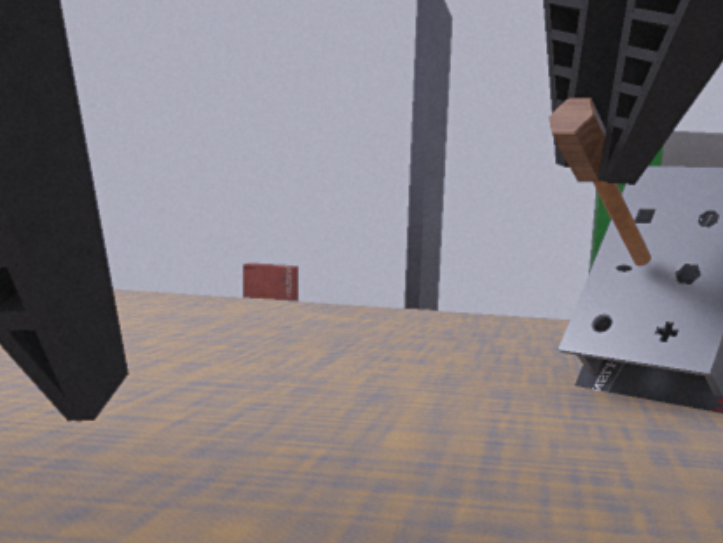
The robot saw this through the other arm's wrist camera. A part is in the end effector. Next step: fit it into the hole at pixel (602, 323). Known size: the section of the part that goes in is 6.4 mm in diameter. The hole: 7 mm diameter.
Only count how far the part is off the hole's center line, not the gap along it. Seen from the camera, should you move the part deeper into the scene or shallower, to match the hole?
Shallower
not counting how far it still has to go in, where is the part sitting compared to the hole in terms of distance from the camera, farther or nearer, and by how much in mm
farther, 12 mm
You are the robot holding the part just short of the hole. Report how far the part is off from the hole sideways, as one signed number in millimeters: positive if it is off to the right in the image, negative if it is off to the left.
+23 mm
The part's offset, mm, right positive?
23 mm
